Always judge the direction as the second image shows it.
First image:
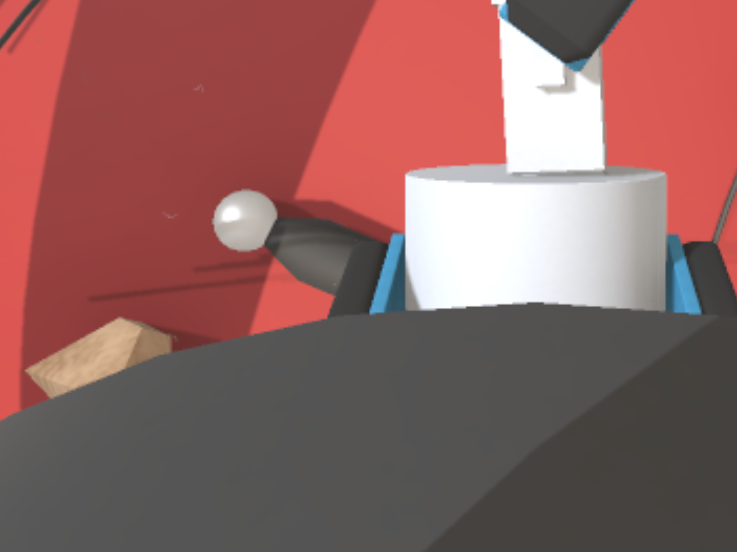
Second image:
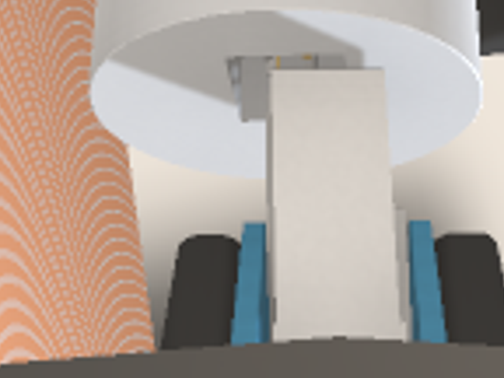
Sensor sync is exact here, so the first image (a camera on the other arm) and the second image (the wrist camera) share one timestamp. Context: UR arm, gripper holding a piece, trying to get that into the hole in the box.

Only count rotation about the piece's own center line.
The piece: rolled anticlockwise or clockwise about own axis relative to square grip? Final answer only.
clockwise
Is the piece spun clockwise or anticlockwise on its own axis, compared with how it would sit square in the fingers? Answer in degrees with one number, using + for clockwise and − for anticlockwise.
5
